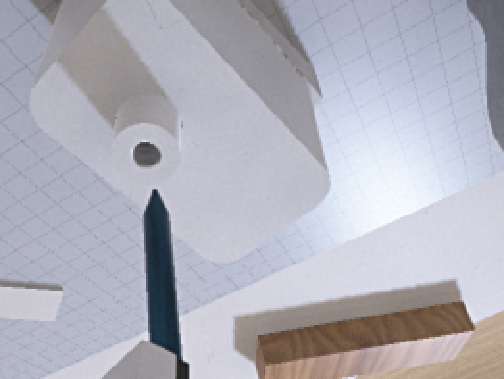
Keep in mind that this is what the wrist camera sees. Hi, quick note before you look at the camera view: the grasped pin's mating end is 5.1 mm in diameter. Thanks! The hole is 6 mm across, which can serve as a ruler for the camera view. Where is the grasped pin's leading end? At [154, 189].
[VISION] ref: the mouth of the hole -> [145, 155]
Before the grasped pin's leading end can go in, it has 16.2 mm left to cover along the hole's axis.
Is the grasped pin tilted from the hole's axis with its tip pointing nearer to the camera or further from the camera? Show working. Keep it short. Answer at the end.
If it were straight, the grasped pin would be seen about 36° from end-on
It's seen about 40° from end-on
Its tail end leans 40 - 36 = 4° further from the camera, so its tip points nearer to the camera
Final answer: Nearer
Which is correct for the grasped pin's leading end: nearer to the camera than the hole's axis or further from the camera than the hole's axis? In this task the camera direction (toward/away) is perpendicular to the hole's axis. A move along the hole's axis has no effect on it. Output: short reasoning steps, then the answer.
Tip at [154, 189], hole at [145, 155]
Gap along the axis ≈ 16.2 mm
Pushed straight in, it lands at [157, 143]
Its miss has a component of 13.6 px nearer to the camera
Scale that way ≈ 4.19 px/mm
Offset = 13.6 / 4.19 = 3.2 mm
Final answer: Nearer
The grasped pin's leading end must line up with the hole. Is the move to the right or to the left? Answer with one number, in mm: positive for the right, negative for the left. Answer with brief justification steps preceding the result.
Tip at [154, 189], hole at [145, 155]
Gap along the axis ≈ 16.2 mm
Pushed straight in, it lands at [157, 143]
Its miss has a component of 11.1 px to the right
Scale that way ≈ 4.73 px/mm
Offset = 11.1 / 4.73 = 2.3 mm
Final answer: -2.3
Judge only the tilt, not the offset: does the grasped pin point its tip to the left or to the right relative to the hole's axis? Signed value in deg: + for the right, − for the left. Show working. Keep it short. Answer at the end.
Tip at [154, 189]
30 mm back along its center line: [162, 310]
If it were straight, that would be at [147, 302]
The difference has a component of 16.5 px to the right
At about 6.12 px/mm, that's 16.5 / 6.12 = 2.7 mm
Its tail end leans asin(2.7 / 30) = 5° that way, so its tip points to the left
Final answer: -5
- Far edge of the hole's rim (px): [145, 167]
